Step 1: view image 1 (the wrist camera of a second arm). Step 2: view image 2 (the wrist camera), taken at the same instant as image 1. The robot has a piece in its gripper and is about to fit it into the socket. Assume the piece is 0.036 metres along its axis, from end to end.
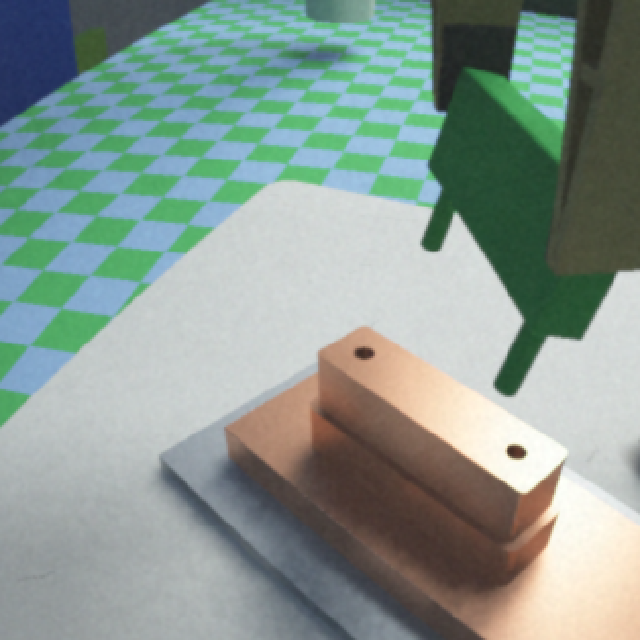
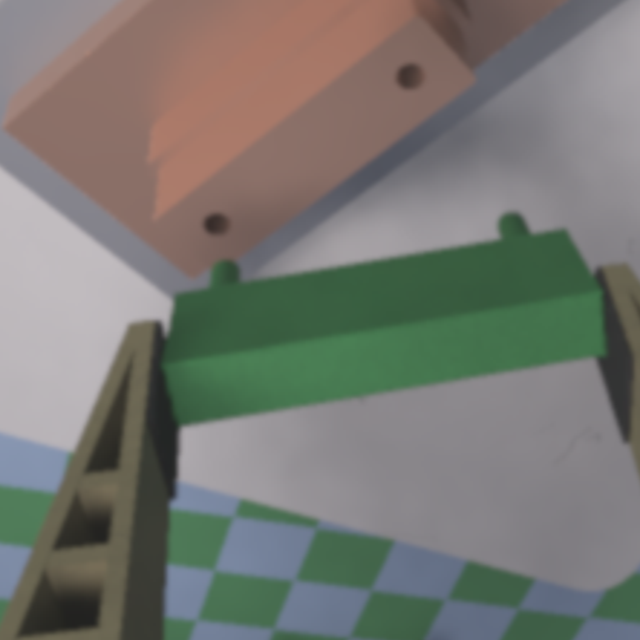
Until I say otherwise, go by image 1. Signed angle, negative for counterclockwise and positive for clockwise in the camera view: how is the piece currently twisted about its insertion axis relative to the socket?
32°
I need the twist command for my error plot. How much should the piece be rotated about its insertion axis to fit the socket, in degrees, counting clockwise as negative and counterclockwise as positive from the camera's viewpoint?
32°
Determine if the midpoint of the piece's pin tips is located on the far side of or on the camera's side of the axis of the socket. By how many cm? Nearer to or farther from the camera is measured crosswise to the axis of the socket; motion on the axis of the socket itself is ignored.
camera's side, 0.7 cm
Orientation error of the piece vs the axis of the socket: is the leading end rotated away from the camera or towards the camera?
towards
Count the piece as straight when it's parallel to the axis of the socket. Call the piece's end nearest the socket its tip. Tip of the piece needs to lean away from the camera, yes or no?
Yes
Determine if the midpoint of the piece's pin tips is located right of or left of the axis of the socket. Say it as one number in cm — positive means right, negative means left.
0.3
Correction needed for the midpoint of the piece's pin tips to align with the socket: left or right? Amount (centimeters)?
left, 0.3 cm
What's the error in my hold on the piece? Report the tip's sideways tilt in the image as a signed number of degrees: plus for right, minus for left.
-14°
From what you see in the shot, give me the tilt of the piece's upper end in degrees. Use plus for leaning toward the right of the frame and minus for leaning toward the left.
14°
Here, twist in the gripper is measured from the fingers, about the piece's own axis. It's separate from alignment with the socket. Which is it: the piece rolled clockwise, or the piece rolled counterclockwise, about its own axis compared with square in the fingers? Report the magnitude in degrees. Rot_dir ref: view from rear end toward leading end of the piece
counterclockwise, 2°
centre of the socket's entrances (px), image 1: (436, 399)
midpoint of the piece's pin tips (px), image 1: (462, 311)
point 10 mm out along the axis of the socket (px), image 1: (440, 362)
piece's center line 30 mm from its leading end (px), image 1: (527, 162)
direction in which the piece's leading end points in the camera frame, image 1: [-0.29, 0.74, 0.60]
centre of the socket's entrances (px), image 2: (310, 153)
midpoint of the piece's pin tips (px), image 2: (368, 247)
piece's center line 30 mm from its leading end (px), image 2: (384, 337)
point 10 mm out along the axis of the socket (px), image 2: (313, 187)
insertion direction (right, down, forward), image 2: [-0.10, -0.63, 0.77]
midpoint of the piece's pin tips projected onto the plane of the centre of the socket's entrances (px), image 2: (355, 145)
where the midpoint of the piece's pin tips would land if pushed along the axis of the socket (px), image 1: (447, 424)
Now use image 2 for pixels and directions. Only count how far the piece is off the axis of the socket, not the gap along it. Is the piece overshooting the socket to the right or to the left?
right
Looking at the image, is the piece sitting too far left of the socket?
No
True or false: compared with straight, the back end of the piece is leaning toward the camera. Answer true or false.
true
